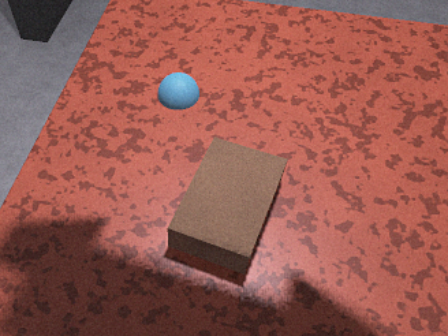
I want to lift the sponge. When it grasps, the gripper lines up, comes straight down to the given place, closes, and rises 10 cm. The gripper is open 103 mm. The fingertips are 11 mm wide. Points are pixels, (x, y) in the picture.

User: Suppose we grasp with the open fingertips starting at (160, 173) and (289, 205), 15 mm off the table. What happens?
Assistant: It's held firmly, and lifts cleanly.
